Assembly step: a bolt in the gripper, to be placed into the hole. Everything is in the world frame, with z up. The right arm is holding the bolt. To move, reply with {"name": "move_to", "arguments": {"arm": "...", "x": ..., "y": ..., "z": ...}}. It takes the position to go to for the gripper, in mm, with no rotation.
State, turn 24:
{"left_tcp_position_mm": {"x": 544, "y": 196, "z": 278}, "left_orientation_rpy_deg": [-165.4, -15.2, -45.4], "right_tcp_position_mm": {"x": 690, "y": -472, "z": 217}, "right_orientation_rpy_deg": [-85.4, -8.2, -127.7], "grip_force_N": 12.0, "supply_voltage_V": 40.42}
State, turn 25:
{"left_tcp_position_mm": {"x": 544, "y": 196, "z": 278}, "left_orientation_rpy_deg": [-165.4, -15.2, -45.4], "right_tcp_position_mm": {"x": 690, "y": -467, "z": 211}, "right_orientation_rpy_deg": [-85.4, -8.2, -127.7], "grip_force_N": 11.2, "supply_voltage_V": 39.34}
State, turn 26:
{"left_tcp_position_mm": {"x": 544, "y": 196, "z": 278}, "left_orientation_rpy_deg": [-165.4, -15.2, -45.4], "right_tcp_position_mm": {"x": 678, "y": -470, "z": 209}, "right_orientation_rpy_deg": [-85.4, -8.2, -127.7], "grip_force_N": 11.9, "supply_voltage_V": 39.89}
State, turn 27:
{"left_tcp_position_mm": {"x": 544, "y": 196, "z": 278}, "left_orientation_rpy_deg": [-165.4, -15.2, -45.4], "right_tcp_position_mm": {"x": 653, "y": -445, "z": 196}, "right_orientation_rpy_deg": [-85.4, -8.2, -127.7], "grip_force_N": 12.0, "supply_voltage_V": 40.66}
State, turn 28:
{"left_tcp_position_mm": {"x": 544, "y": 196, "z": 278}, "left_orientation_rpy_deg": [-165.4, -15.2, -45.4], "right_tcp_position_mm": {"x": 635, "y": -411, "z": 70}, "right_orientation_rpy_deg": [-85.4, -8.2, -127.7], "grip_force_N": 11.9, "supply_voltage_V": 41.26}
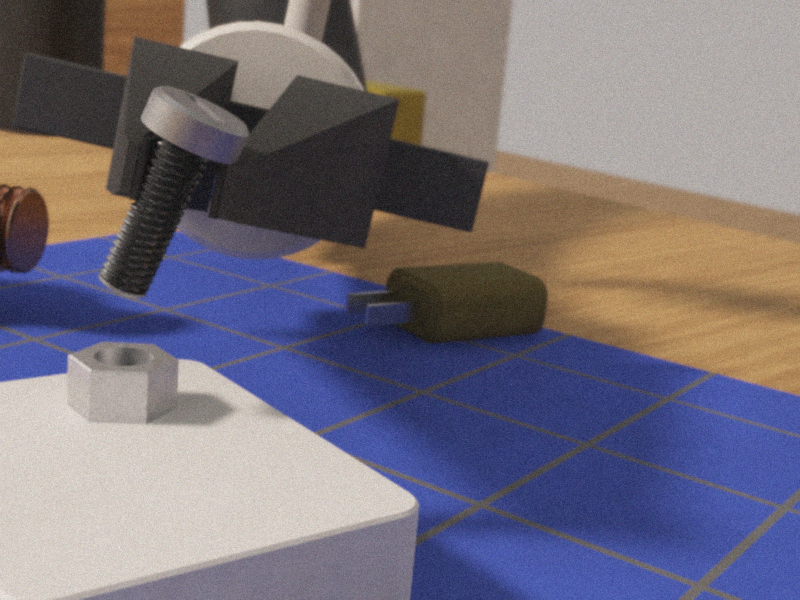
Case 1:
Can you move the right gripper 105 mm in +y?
{"name": "move_to", "arguments": {"arm": "right", "x": 635, "y": -306, "z": 70}}

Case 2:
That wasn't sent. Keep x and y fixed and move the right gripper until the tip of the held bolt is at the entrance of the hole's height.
{"name": "move_to", "arguments": {"arm": "right", "x": 635, "y": -411, "z": 56}}

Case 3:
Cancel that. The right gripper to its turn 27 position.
{"name": "move_to", "arguments": {"arm": "right", "x": 653, "y": -445, "z": 196}}
